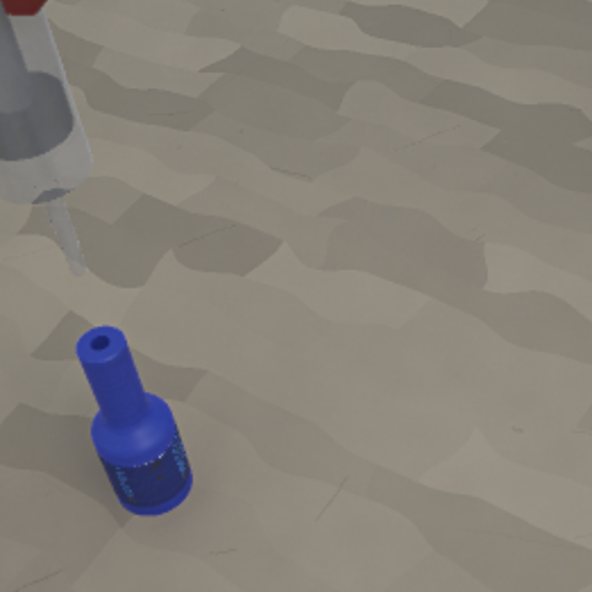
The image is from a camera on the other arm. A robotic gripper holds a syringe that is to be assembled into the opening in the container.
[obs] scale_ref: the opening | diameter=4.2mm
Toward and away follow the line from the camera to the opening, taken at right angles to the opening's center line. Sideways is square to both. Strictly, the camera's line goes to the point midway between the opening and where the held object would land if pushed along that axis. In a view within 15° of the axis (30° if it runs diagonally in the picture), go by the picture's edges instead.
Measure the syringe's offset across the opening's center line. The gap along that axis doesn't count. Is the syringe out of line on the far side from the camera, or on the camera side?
On the camera side, 1.4 mm.
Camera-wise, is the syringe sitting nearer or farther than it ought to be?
nearer
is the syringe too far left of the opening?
no
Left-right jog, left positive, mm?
1.3 mm
